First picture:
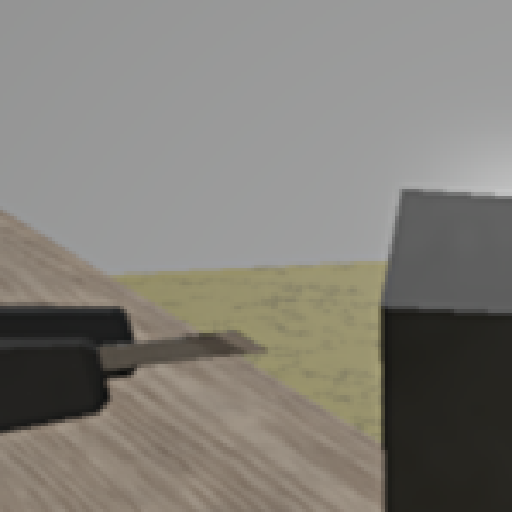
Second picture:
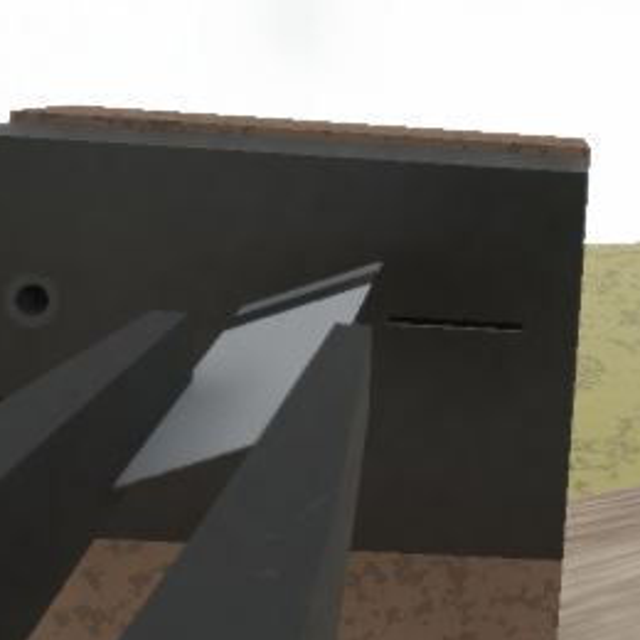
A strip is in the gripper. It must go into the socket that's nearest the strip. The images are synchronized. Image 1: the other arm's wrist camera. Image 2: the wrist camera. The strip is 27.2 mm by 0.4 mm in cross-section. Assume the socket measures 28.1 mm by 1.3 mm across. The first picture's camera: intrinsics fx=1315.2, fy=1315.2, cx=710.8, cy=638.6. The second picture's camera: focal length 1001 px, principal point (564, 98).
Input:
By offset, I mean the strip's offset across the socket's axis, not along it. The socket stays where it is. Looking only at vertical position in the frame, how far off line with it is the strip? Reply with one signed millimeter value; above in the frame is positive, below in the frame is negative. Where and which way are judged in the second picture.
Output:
+14.9 mm
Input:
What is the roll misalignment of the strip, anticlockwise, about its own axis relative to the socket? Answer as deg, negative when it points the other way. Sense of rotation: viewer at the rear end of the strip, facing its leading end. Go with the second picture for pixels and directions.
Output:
+23
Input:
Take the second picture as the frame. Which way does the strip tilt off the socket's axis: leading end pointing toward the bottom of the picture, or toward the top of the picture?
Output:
Up
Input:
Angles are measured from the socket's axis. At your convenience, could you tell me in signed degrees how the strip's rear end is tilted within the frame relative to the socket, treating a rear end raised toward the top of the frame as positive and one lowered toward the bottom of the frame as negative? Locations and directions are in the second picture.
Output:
-10°
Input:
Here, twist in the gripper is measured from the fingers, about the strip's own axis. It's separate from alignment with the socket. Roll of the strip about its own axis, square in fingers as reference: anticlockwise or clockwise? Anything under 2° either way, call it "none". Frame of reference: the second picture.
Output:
Anticlockwise
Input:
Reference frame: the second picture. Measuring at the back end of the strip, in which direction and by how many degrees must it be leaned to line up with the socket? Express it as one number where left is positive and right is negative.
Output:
-3°
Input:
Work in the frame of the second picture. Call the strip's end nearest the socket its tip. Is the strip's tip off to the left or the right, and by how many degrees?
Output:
The right, 3°
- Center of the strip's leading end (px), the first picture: (252, 341)
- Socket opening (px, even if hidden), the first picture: (388, 444)
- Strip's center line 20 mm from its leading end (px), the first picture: (155, 353)
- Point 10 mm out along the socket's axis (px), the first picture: (336, 442)
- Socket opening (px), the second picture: (455, 324)
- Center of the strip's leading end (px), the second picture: (312, 285)
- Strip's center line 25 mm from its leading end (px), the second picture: (270, 349)
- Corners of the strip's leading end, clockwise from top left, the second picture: (246, 305), (378, 262), (379, 264), (247, 307)
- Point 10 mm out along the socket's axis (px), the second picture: (452, 337)
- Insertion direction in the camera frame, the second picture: [-0.04, -0.04, 1.00]
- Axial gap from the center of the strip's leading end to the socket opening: 0.0282 m
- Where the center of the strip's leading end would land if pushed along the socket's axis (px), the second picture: (340, 254)
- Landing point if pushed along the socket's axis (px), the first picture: (391, 347)
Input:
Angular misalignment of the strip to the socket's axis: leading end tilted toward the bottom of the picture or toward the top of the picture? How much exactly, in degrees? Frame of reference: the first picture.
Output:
Up, 9°
